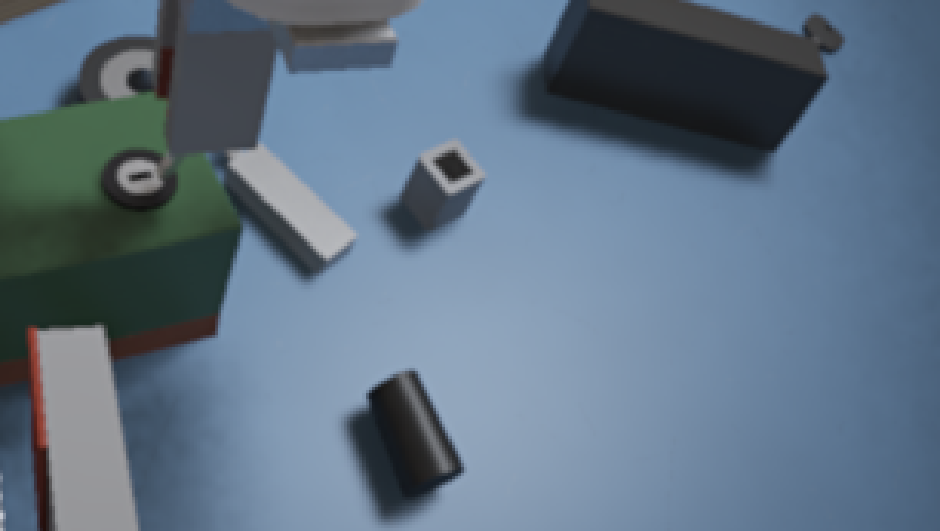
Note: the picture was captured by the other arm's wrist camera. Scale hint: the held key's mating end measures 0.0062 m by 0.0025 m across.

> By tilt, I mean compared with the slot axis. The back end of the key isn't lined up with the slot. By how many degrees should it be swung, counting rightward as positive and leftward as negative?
-18°

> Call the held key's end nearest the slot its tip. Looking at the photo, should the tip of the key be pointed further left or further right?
It should be pointed further right.

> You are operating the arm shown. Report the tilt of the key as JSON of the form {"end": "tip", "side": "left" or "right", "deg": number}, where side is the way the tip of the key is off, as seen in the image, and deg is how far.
{"end": "tip", "side": "left", "deg": 18}

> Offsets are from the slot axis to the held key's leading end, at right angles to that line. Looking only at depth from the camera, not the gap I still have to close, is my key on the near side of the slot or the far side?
It's on the near side.

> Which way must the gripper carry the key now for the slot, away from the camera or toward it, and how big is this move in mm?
Away from the camera, 2 mm.

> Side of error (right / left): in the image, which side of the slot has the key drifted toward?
Right

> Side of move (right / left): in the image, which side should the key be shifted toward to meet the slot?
Left
